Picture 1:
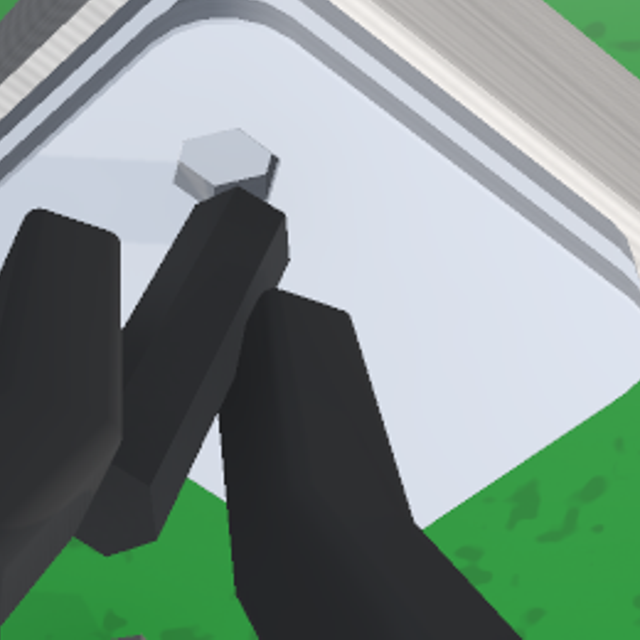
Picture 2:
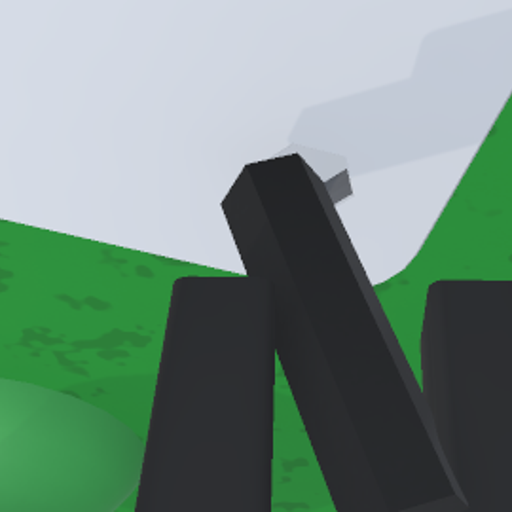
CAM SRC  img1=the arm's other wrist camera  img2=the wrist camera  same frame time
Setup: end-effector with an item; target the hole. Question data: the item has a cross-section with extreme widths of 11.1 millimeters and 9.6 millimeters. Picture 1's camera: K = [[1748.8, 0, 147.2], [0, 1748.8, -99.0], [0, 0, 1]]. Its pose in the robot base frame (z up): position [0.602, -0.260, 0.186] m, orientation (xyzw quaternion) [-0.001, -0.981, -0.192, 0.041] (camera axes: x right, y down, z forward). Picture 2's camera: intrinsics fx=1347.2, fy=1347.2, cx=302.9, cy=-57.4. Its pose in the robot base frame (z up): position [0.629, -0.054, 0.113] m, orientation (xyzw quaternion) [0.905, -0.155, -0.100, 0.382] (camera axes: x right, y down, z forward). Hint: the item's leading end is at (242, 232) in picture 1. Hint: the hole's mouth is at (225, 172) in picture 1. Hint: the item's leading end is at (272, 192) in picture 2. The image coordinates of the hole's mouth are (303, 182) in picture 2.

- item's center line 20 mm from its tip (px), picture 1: (178, 352)
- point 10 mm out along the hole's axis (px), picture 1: (224, 238)
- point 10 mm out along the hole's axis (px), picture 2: (303, 254)
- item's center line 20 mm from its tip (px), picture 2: (335, 342)
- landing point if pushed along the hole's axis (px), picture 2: (272, 162)
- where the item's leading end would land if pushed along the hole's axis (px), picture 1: (242, 203)

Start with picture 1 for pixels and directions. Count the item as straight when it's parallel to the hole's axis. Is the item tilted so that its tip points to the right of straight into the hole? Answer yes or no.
yes

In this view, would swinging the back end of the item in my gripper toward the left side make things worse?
Yes

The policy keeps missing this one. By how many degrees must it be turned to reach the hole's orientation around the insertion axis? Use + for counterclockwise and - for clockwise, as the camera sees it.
-19°

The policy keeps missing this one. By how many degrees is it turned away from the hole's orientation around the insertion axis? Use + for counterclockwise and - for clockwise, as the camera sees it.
19°

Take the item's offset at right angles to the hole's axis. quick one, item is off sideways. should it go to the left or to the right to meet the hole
to the left

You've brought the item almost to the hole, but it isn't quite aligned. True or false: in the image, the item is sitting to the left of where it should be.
False

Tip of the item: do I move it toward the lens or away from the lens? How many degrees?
Toward the lens, 6°

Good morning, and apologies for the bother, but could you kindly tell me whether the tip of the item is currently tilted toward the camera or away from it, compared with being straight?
Away

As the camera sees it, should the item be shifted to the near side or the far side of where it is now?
the near side

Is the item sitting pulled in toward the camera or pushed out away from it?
Pushed out away from the camera, 4 mm.

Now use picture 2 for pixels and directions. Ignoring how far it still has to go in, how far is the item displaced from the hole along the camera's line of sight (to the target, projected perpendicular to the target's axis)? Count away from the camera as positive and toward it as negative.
-3 mm

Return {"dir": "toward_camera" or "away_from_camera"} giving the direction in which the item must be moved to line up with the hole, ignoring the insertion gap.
{"dir": "away_from_camera"}
